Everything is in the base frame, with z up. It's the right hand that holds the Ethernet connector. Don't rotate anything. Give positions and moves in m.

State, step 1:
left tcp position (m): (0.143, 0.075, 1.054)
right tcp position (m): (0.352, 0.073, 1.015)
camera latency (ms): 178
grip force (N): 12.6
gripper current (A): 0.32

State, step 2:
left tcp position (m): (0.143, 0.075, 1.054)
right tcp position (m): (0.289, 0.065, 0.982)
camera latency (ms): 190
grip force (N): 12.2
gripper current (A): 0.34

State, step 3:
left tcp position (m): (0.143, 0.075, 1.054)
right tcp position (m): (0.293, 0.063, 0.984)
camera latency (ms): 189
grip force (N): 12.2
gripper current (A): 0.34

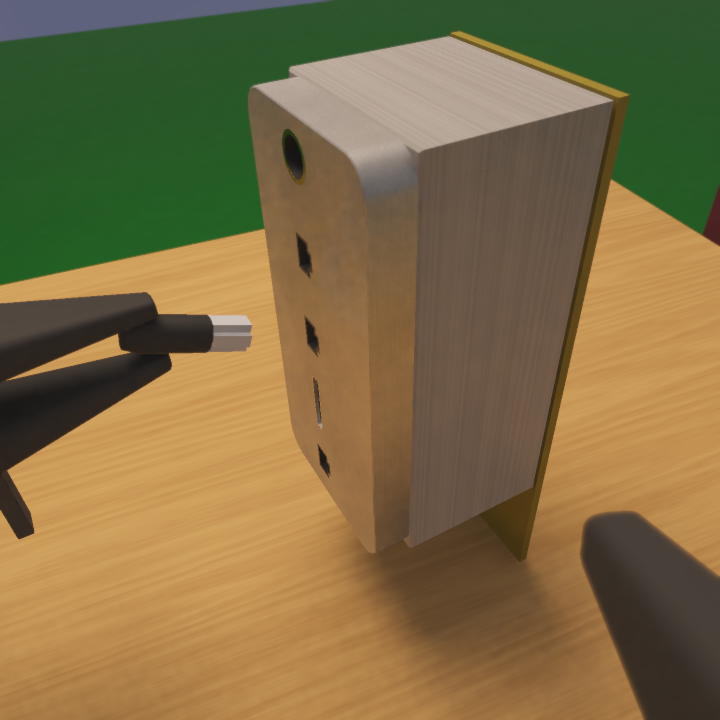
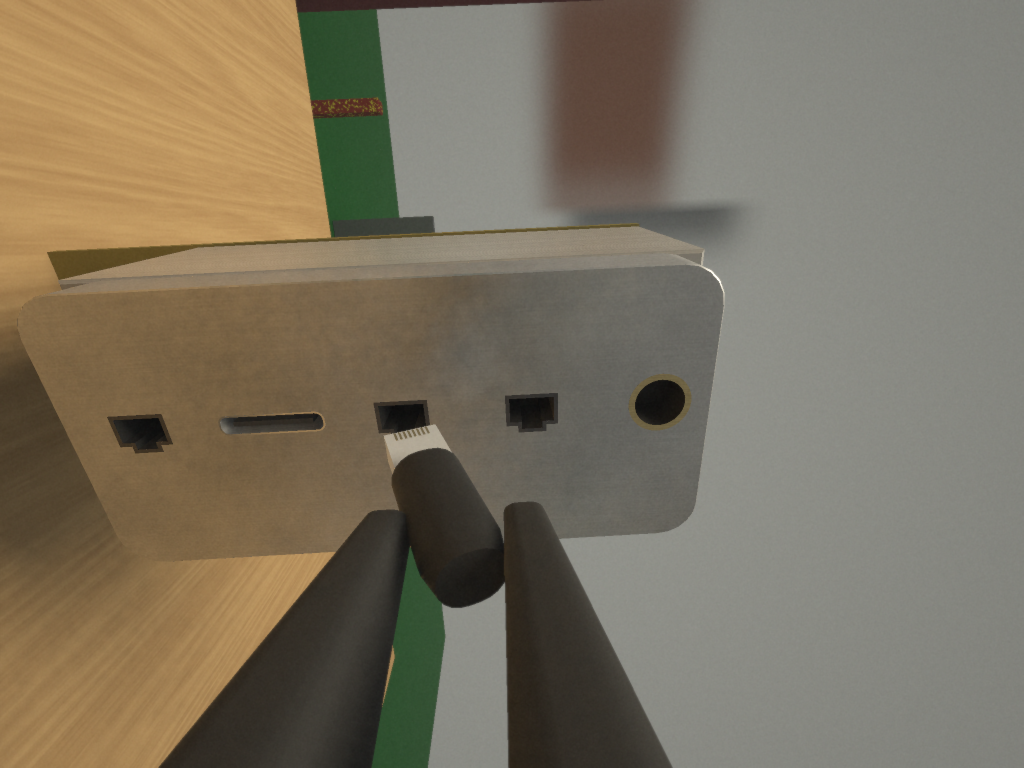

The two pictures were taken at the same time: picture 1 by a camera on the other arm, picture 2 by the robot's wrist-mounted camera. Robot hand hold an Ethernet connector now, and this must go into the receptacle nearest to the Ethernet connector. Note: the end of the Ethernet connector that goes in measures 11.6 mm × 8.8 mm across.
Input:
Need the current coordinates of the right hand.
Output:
(0.293, 0.063, 0.984)
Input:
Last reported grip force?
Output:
12.2 N
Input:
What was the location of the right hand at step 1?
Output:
(0.352, 0.073, 1.015)
